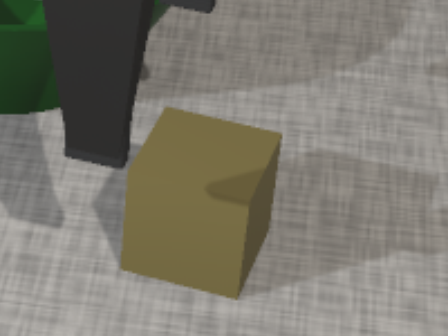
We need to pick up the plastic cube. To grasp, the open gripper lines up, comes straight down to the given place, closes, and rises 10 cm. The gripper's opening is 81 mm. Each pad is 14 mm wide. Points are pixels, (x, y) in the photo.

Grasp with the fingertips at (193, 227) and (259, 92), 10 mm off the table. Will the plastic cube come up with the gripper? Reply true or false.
false
